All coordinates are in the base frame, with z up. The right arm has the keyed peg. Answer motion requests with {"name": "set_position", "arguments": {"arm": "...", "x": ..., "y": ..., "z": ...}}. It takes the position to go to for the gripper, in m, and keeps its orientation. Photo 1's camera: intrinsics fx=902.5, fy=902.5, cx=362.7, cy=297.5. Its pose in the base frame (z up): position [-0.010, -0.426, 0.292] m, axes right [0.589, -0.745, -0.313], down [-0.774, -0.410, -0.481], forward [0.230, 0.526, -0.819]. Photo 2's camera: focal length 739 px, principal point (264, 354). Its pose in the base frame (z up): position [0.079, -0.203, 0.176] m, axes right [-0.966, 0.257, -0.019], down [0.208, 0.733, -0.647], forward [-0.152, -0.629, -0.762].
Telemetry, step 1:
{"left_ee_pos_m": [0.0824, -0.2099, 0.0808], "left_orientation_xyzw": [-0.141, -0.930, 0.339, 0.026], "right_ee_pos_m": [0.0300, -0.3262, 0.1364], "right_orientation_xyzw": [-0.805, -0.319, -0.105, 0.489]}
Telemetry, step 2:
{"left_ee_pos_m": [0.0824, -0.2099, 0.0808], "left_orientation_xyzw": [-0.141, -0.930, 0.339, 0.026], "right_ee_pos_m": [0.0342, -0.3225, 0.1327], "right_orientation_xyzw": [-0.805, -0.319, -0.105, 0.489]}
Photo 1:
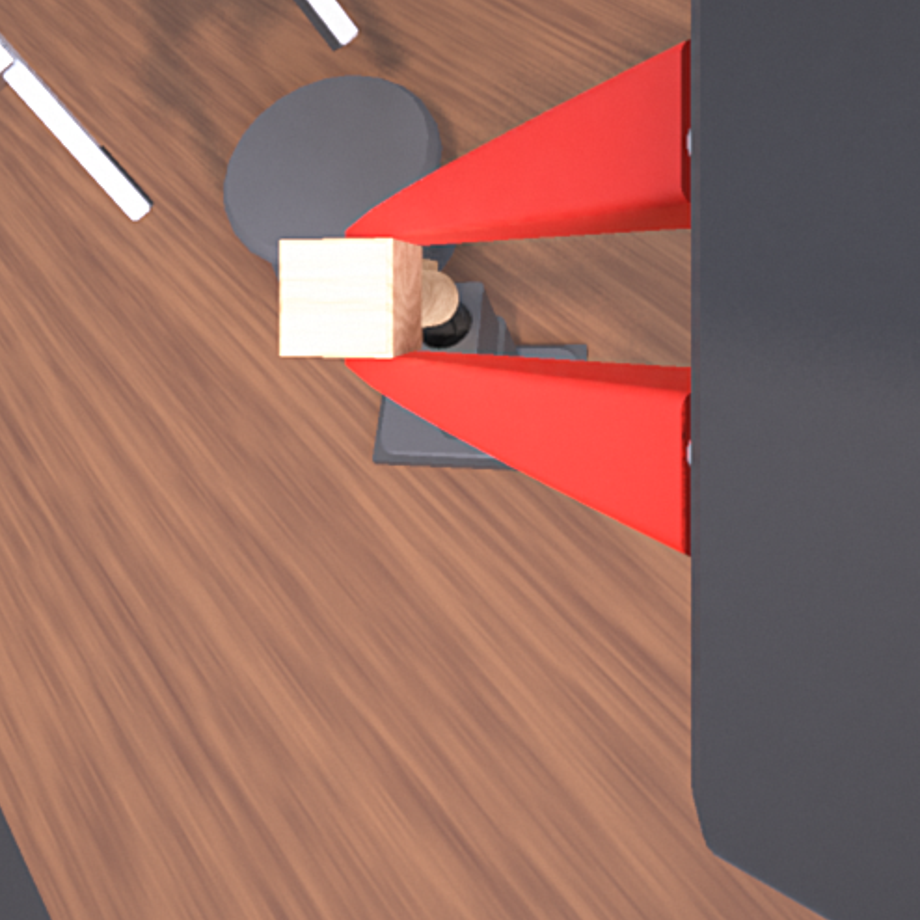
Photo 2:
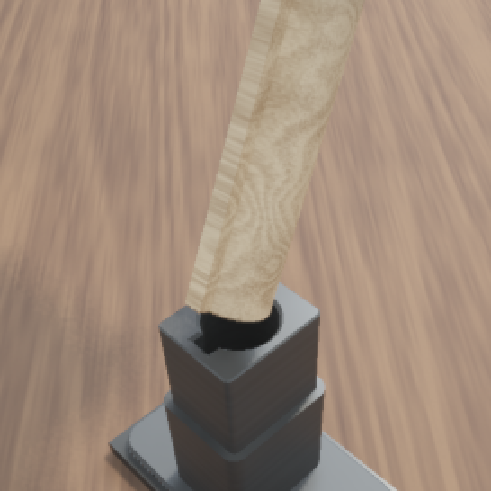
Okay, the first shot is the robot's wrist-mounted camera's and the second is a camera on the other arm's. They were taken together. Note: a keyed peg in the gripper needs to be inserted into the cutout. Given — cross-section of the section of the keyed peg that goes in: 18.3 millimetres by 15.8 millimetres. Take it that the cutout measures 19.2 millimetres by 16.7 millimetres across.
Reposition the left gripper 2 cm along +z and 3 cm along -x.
{"name": "set_position", "arguments": {"arm": "left", "x": 0.0524, "y": -0.2099, "z": 0.1008}}

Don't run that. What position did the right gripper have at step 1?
[0.0300, -0.3262, 0.1364]

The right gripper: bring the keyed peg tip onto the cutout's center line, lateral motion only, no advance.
{"name": "set_position", "arguments": {"arm": "right", "x": 0.0318, "y": -0.3259, "z": 0.1327}}
